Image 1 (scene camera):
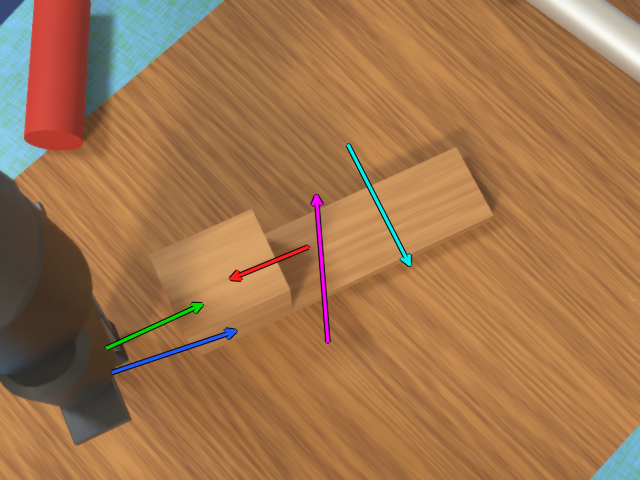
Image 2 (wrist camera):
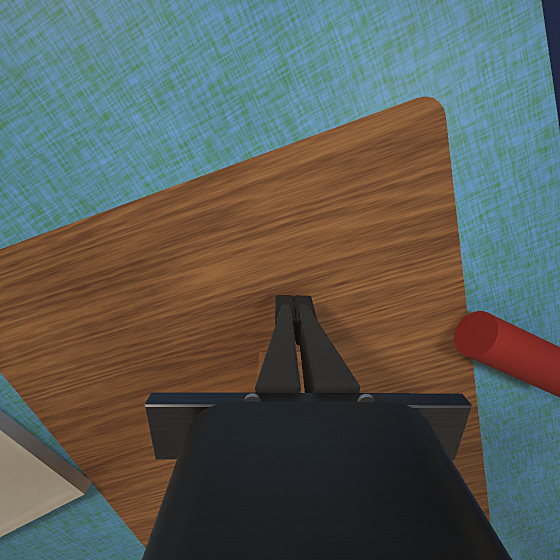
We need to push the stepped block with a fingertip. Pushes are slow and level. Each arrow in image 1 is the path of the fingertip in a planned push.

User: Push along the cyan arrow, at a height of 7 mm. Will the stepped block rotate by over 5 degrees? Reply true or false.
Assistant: true

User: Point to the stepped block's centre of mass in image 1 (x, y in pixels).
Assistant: (273, 267)
